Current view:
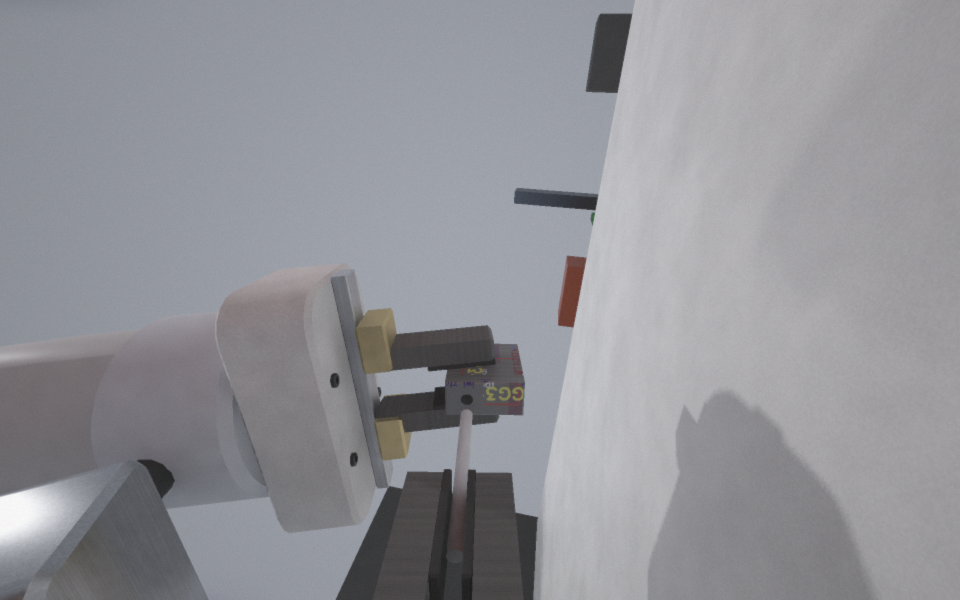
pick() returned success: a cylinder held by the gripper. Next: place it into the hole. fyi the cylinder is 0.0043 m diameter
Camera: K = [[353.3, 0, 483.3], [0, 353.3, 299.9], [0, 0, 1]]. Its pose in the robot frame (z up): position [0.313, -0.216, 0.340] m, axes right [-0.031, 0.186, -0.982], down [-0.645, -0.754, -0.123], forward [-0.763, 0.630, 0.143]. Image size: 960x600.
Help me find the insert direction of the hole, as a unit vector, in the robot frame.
[-0.52, 0.84, 0.17]
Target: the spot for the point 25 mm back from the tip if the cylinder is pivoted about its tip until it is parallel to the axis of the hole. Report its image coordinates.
[462, 466]
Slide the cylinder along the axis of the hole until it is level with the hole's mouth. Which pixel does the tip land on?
[467, 406]
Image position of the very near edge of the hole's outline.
[467, 394]
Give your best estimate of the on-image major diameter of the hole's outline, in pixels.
12 px
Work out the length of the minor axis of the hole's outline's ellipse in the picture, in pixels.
11 px
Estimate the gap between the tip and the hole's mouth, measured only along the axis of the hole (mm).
4.9 mm
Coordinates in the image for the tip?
[466, 414]
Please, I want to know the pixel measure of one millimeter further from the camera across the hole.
2.3
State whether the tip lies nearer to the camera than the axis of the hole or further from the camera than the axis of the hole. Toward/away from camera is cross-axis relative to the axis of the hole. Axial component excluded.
Further
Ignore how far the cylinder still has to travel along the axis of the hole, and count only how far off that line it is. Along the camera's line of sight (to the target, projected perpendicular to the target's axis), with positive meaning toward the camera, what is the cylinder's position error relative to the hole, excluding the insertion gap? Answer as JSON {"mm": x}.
{"mm": -2.9}
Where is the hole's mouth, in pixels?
[466, 399]
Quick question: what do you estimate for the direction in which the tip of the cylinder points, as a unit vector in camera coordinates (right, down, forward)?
[0.00, -0.32, 0.95]
